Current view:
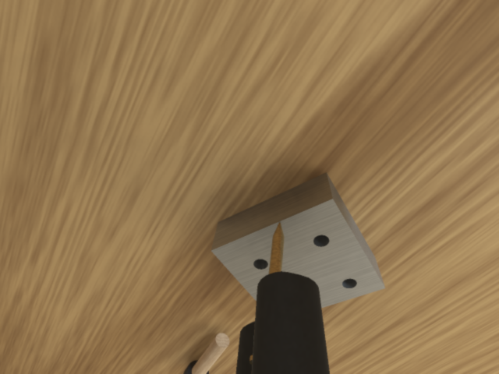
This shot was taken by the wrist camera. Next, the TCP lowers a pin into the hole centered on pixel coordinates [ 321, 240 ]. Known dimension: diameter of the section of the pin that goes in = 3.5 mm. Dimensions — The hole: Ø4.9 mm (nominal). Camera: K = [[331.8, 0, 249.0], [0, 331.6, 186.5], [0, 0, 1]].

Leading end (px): (279, 222)
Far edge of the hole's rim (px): (321, 246)
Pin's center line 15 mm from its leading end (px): (275, 267)
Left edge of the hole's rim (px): (313, 241)
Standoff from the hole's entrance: 0 mm
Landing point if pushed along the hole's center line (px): (279, 222)
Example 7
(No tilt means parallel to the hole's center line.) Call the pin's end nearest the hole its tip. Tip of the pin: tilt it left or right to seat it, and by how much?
Left by 6°
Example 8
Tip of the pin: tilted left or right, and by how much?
Right by 6°
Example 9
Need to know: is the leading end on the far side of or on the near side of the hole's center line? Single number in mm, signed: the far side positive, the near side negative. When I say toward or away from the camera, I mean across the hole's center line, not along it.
-9
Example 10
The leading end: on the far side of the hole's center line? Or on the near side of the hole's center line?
Near side
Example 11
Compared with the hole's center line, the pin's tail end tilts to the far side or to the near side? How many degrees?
Far side, 13°
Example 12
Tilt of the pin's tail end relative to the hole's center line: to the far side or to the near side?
Far side
